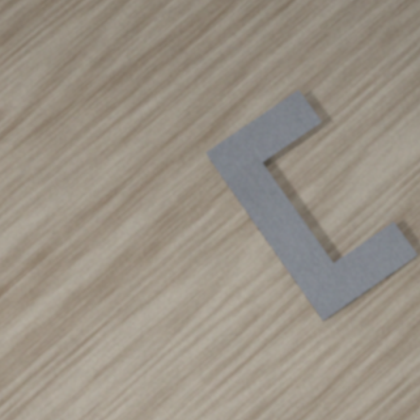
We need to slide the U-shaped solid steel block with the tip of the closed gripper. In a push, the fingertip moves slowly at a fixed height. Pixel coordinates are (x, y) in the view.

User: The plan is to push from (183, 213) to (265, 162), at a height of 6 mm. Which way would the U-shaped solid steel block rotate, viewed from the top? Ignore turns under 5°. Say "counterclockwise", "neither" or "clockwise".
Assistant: clockwise
